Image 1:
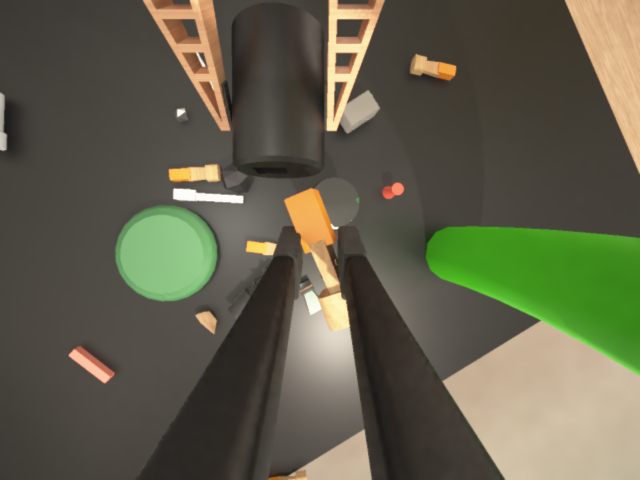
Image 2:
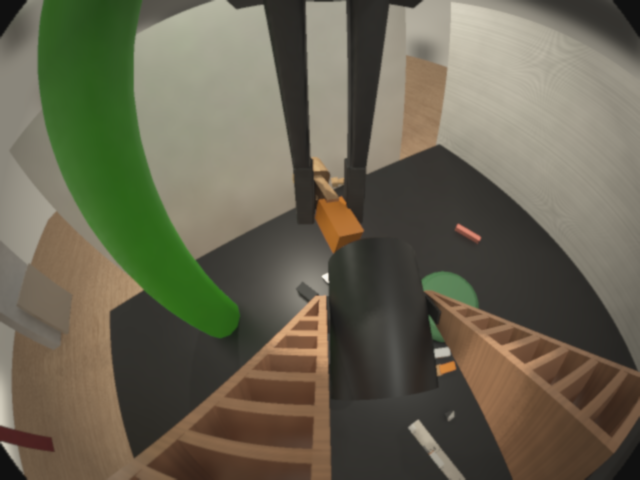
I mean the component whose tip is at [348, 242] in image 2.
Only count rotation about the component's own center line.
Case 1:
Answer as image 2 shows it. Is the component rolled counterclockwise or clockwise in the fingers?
clockwise
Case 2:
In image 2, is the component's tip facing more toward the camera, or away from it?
toward
